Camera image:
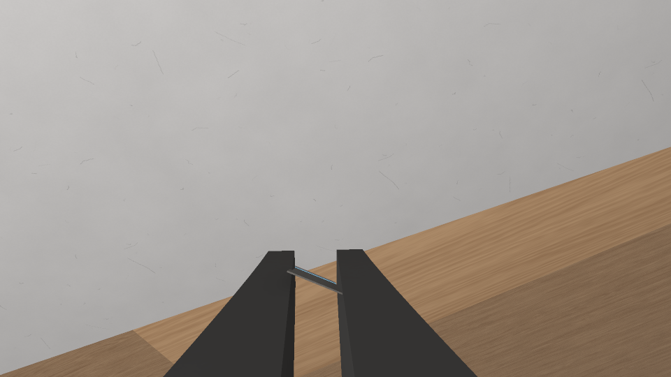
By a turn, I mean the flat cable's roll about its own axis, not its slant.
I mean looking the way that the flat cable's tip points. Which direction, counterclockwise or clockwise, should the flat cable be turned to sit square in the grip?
Counterclockwise
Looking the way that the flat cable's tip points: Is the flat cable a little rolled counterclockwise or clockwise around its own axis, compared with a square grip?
Clockwise
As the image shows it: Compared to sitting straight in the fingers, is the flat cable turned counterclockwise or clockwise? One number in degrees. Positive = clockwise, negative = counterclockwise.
23
